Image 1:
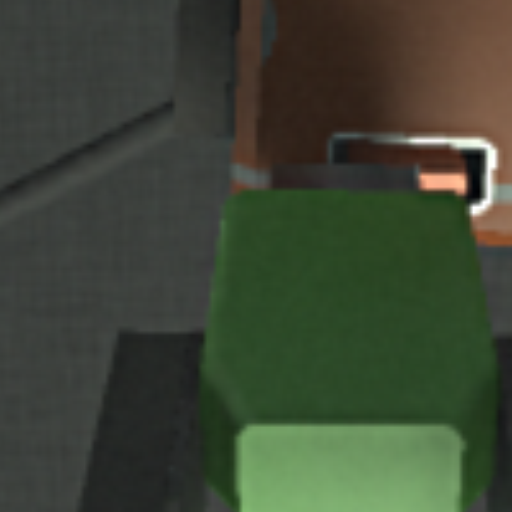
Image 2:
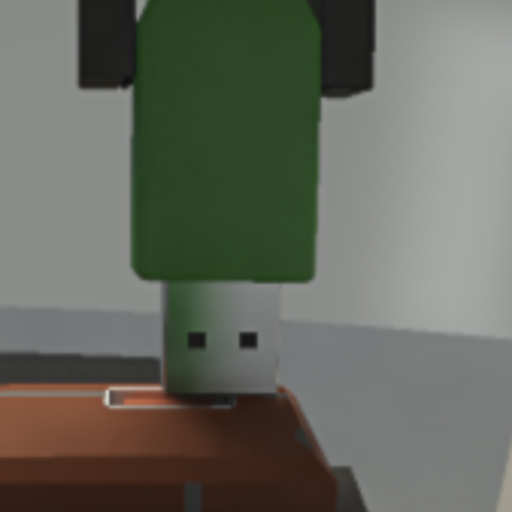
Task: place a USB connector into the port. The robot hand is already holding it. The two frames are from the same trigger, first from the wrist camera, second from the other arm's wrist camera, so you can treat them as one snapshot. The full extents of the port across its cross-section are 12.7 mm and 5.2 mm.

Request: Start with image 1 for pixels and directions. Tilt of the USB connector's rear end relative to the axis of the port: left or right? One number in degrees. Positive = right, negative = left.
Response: -1
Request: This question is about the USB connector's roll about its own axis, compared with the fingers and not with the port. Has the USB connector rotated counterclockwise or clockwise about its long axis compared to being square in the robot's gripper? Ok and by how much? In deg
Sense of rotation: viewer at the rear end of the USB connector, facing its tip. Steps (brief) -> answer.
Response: Across its tip, its midline runs from [270, 188] to [418, 190]
Square in the fingers, that would run from [270, 188] to [418, 190]
So it's rolled about 0°
Final answer: 0 degrees
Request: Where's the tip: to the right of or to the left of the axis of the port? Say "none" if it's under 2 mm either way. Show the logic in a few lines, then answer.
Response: Tip at [344, 189], port at [409, 172]
Gap along the axis ≈ 0.3 mm
Pushed straight in, it lands at [344, 188]
Its miss has a component of 66.1 px left
Scale that way ≈ 12.35 px/mm
Offset = 66.1 / 12.35 = 5.4 mm
Final answer: Left
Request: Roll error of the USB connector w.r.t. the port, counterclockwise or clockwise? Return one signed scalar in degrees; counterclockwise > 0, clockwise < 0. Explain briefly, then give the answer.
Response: Across its tip, its midline runs from [270, 188] to [418, 190]
Matched to the port, that would run from [270, 185] to [418, 193]
So it's rolled about 3° counterclockwise
Final answer: +3
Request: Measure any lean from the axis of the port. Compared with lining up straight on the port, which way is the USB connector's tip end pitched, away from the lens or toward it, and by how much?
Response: Toward the lens, 5°
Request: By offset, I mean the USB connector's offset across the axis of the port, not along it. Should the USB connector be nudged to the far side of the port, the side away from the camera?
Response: No
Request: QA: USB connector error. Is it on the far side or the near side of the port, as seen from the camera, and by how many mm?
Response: Far side, 0.7 mm
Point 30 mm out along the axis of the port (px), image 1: [433, 310]
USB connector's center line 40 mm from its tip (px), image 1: [349, 450]
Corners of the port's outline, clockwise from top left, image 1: [333, 137], [490, 146], [484, 207], [329, 198]
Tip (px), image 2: [218, 390]
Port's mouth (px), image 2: [170, 397]
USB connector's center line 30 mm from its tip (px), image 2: [223, 101]
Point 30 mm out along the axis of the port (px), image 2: [174, 103]
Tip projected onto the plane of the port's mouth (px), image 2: [217, 393]
